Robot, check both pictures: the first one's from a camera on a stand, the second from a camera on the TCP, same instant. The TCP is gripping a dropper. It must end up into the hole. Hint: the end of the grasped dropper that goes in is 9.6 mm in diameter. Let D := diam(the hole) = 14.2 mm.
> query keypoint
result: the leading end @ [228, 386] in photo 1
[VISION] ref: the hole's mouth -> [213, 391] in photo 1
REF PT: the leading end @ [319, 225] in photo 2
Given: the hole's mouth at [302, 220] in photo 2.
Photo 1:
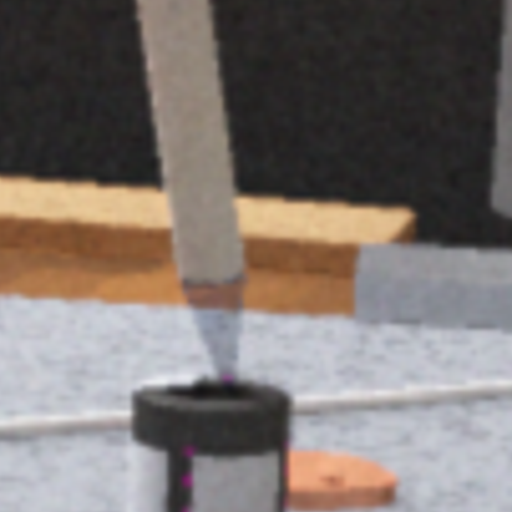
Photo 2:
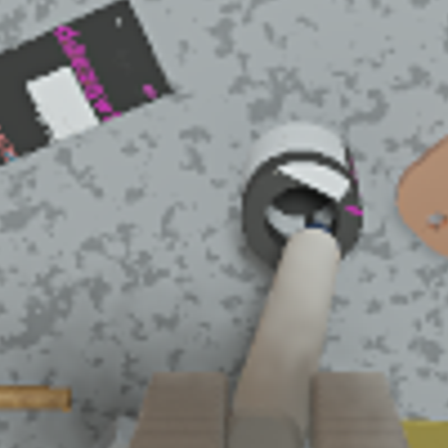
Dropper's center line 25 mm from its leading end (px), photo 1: [204, 219]
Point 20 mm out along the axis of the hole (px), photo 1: [219, 255]
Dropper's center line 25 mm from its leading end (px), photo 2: [308, 269]
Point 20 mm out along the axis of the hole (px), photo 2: [305, 270]
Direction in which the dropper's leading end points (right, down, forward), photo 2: [0.12, -0.26, 0.96]
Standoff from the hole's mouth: 0.3 mm
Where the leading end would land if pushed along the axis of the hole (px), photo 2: [319, 225]
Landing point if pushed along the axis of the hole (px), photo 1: [228, 388]

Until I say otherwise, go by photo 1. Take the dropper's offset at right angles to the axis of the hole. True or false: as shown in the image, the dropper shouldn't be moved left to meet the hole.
False

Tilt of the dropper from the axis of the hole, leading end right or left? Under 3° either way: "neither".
Right

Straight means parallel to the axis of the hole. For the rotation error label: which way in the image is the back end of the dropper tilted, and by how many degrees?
Left, 10.6°

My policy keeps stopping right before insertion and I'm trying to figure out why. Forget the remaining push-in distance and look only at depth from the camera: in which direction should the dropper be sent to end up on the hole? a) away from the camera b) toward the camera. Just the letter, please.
b

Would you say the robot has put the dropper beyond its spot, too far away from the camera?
Yes

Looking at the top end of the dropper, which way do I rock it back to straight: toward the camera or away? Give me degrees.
Away from the camera, 3.1°

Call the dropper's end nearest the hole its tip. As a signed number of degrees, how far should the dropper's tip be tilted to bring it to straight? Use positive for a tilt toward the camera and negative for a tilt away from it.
+3.1°

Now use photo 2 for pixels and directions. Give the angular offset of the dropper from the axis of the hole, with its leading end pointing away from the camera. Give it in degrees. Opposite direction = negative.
+9.2
